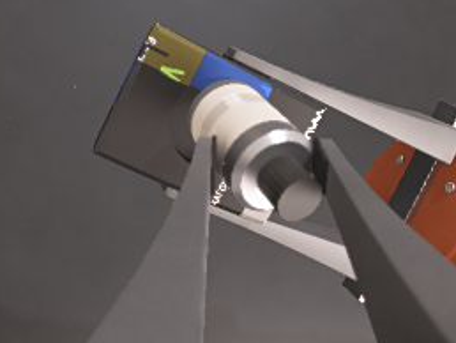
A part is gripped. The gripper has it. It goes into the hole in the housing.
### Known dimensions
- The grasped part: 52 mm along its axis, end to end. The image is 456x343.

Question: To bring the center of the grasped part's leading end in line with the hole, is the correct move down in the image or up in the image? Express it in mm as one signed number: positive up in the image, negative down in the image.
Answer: -7

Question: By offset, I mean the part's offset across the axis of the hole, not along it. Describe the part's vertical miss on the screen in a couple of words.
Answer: Too far up

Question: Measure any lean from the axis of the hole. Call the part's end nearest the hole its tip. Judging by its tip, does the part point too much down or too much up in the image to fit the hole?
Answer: up

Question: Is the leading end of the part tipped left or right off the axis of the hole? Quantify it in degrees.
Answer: 11.5° left

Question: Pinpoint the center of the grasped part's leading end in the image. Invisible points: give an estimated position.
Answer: (222, 113)

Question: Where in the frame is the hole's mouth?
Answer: (218, 125)

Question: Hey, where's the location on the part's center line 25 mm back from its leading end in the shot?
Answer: (254, 149)

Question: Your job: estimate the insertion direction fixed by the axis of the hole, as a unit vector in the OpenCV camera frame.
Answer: [-0.19, -0.07, 0.98]

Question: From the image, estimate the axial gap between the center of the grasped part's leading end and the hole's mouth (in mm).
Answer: 13

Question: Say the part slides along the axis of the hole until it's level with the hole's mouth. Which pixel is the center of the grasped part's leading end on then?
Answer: (215, 105)

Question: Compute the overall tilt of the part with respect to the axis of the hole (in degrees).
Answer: 17.9
